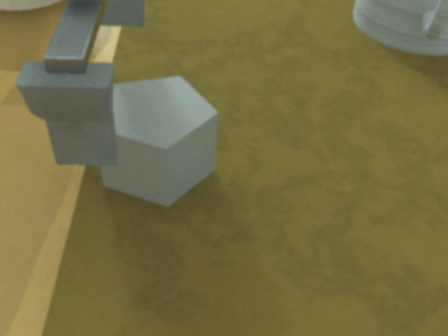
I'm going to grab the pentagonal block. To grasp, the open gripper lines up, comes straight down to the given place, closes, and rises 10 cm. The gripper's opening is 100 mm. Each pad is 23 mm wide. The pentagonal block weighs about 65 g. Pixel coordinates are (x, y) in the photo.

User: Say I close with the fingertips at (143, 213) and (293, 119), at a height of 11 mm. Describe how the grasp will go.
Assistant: A finger catches its edge, and pushes it aside.
